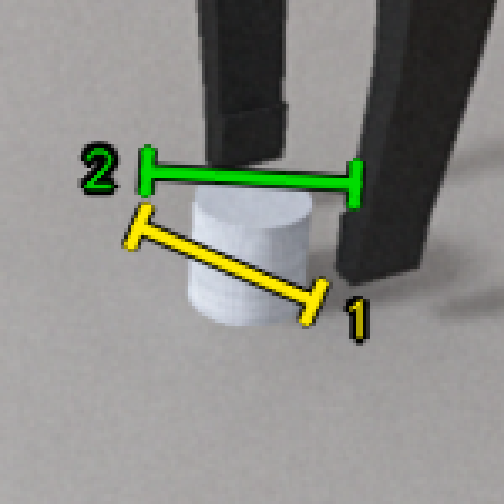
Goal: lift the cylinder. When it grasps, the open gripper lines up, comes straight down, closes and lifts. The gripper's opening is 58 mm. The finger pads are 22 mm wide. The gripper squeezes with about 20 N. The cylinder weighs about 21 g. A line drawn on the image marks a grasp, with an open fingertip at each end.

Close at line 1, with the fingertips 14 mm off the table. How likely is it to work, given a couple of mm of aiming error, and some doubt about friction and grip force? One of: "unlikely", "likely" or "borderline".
likely
